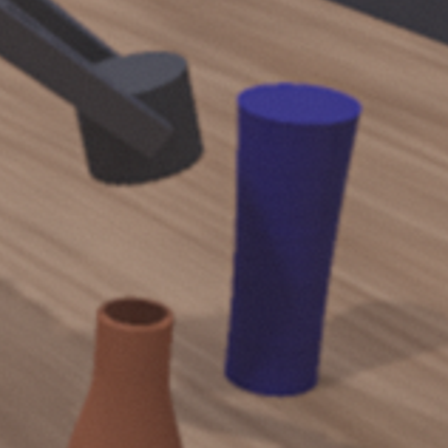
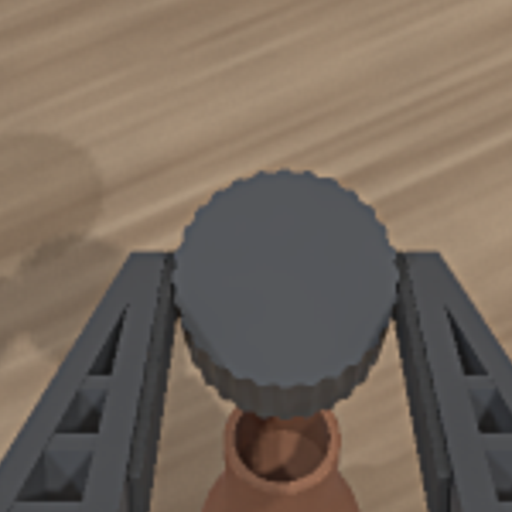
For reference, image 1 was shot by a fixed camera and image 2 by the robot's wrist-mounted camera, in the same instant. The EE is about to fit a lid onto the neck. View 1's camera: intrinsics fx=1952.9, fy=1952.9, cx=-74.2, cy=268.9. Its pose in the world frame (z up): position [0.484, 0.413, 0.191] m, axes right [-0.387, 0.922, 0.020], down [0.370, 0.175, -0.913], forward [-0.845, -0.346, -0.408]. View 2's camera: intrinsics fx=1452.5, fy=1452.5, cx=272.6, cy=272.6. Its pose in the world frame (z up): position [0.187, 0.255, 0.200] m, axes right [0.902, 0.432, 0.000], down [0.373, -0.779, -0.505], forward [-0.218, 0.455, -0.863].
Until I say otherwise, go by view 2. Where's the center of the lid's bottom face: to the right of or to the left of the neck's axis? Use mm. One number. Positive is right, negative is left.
0

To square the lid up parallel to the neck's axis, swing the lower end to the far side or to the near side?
near side

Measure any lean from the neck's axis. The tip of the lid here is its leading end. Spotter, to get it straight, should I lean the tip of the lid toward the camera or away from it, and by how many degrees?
Toward the camera, 15°
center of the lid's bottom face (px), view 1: x=146, y=160
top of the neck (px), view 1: x=135, y=312
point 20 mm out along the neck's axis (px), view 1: x=142, y=216
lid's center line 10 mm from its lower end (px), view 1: x=136, y=111
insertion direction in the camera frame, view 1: [-0.02, 0.91, 0.41]
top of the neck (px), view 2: x=282, y=437
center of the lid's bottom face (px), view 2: x=284, y=319
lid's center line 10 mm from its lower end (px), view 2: x=285, y=295
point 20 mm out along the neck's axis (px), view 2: x=282, y=365
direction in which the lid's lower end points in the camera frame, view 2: [0.00, 0.27, 0.96]
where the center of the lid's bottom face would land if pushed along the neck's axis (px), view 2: x=282, y=437
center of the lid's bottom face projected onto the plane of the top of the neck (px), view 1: x=135, y=312
